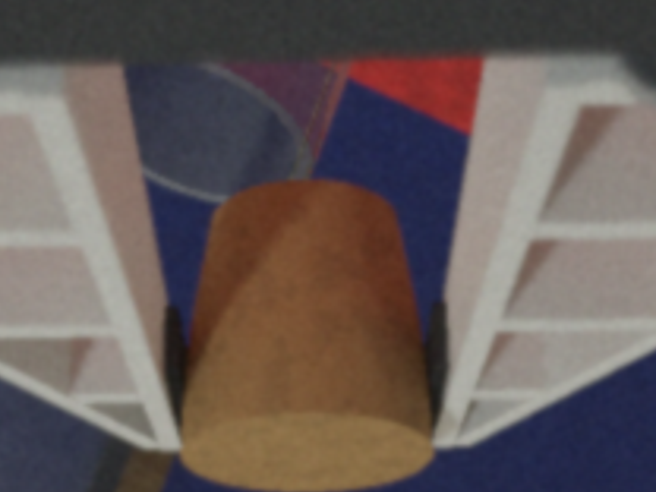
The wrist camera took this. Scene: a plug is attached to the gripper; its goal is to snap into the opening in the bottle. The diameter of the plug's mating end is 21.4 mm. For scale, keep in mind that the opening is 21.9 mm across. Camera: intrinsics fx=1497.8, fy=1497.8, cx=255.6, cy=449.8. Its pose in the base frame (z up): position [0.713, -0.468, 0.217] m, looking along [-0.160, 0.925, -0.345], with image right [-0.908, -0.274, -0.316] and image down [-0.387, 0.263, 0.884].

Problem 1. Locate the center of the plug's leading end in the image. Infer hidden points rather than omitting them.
(304, 224)
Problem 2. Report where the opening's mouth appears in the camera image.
(191, 131)
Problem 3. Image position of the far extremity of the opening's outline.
(176, 183)
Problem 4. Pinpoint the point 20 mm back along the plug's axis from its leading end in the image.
(306, 424)
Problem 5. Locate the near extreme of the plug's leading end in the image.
(325, 180)
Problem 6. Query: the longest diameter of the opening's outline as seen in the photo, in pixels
226 px
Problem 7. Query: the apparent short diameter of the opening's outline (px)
115 px
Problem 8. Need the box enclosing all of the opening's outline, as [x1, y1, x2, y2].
[86, 57, 298, 196]
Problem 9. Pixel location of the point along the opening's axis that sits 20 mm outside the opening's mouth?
(120, 305)
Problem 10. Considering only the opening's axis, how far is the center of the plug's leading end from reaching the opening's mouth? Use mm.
6.9 mm
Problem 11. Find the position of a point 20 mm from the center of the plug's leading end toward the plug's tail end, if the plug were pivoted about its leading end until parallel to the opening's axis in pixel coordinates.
(236, 409)
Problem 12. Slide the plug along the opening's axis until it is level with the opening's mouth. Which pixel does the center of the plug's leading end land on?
(326, 164)
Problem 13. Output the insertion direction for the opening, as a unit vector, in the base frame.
[0.00, 0.00, -1.00]
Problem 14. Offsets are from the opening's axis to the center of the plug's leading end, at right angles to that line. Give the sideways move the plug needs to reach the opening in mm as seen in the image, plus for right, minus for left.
-13.3 mm
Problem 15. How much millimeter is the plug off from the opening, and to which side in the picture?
13.3 mm to the right
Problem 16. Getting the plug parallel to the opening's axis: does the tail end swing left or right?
left
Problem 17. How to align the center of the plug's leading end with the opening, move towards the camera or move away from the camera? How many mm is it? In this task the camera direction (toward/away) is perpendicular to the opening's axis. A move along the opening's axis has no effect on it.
away, 3.6 mm
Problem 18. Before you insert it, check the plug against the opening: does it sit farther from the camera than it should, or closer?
Closer
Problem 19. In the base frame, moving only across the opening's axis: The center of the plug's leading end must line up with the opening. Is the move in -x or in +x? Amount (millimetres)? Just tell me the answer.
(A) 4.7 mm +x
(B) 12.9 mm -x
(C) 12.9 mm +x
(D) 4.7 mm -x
C
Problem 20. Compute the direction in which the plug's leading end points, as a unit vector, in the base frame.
[0.32, 0.04, -0.95]
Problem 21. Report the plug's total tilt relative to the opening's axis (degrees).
18.6°
